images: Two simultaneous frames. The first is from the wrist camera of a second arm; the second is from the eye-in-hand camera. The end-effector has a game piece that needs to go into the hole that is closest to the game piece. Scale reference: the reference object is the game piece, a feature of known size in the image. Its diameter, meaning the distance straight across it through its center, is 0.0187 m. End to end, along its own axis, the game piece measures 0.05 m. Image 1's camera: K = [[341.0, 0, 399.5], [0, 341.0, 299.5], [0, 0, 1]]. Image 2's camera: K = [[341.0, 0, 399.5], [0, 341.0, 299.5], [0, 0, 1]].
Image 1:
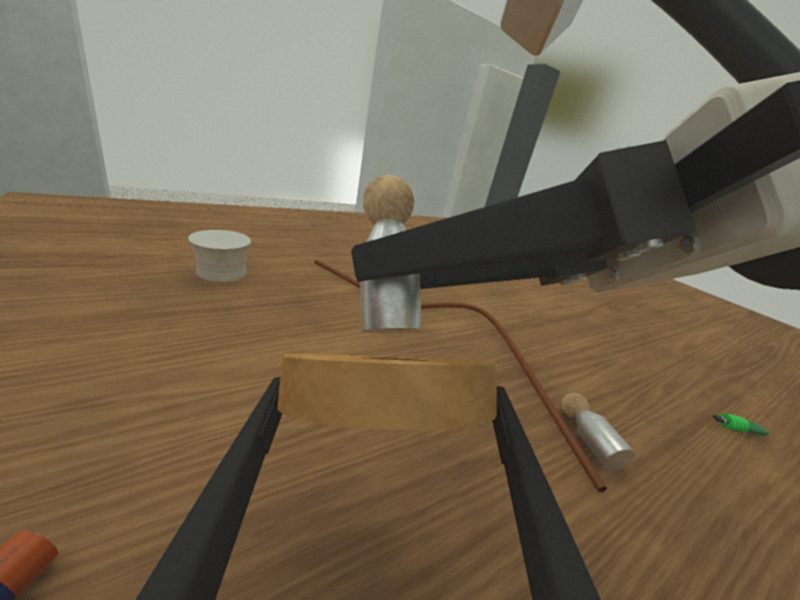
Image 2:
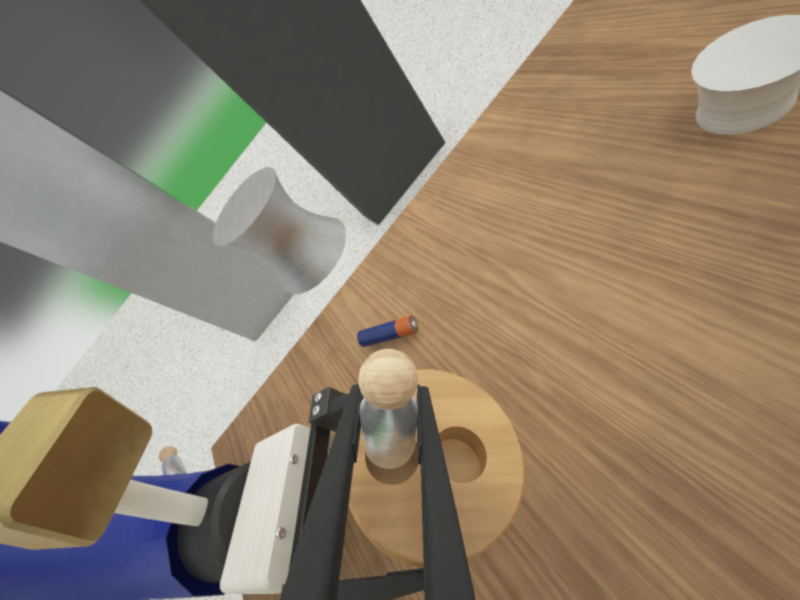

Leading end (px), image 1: (391, 331)
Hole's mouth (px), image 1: (394, 359)
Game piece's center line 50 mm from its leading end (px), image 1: (388, 179)
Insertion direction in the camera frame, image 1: [-0.04, 0.99, -0.15]
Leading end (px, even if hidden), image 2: (389, 442)
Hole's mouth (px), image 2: (392, 454)
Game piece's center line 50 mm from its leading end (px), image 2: (388, 361)
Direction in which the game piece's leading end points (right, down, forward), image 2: [-0.01, 0.72, 0.69]
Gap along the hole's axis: 8 mm
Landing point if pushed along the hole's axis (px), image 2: (389, 450)
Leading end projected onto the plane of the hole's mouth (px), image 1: (390, 359)
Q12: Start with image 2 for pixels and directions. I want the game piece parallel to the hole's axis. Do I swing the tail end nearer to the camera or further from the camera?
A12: Nearer
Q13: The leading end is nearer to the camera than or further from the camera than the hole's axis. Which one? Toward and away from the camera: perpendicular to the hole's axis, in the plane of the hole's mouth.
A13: Further
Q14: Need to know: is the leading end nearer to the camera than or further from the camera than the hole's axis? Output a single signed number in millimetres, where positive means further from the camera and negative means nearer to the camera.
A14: 1
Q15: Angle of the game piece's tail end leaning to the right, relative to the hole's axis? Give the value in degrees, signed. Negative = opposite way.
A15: 0
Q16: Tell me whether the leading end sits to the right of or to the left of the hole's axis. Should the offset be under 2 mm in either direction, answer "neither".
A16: neither
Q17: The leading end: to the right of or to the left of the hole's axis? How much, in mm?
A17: Left, 1 mm
